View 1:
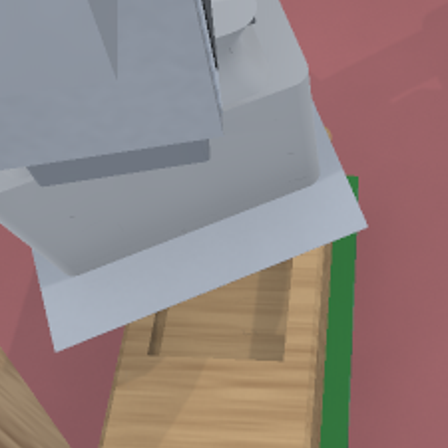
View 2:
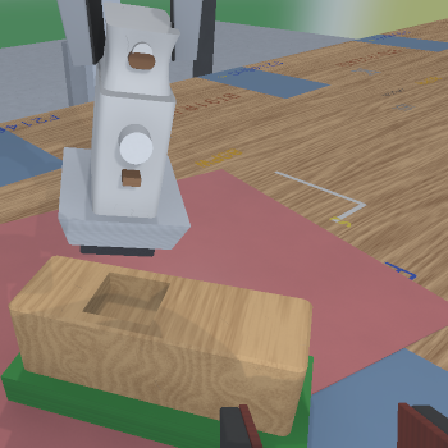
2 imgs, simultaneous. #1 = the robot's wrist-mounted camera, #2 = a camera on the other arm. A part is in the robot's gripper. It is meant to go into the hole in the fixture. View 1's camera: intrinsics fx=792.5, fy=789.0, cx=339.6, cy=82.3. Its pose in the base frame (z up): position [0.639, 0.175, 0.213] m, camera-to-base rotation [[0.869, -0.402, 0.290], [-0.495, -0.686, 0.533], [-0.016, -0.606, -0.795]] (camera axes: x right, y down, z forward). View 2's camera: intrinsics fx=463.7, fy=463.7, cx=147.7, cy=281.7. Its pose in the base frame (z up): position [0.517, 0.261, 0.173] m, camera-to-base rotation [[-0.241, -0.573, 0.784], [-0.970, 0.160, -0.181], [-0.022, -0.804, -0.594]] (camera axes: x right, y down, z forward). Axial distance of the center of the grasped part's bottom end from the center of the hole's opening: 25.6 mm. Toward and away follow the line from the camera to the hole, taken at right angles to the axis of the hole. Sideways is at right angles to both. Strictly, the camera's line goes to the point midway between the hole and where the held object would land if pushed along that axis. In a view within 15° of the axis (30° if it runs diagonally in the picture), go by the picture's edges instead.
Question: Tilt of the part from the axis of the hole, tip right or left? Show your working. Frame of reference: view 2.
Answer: Tip at (115, 235)
50 mm back along its center line: (132, 77)
If it were straight, that would be at (103, 73)
The difference has a component of 28.7 px right
At about 3.79 px/mm, that's 28.7 / 3.79 = 7.6 mm
Its back end leans asin(7.6 / 50) = 9° that way, so its tip points left
Answer: Left

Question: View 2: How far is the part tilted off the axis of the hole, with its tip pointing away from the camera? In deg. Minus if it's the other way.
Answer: 3

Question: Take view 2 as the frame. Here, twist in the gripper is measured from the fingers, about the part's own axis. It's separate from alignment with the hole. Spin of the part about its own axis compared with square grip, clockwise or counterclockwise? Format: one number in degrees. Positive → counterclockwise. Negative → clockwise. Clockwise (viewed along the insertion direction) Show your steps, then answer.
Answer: Across its tip, its midline runs from (82, 233) to (147, 237)
Square in the fingers, that would run from (82, 230) to (147, 241)
So it's rolled about 12° counterclockwise
Answer: 12

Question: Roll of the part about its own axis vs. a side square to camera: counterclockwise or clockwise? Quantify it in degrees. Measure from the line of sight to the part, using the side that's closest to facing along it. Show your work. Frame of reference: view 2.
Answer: Across its tip, its midline runs from (82, 233) to (147, 237)
Square to the camera, that would run from (82, 231) to (148, 239)
So it's rolled about 6° counterclockwise
Answer: 6° counterclockwise

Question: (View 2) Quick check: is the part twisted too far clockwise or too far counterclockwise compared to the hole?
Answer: counterclockwise

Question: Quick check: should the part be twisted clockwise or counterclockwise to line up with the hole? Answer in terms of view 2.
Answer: clockwise
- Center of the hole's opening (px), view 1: (224, 293)
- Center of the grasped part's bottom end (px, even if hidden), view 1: (202, 216)
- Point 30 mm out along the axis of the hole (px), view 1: (200, 219)
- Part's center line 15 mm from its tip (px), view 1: (184, 185)
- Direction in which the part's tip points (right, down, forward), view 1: [0.02, 0.47, 0.88]
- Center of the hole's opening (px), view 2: (128, 296)
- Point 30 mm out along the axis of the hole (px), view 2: (123, 224)
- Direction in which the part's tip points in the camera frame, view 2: [-0.13, 0.77, 0.63]
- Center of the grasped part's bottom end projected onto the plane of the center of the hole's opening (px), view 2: (119, 296)
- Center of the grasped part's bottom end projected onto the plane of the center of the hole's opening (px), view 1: (222, 278)
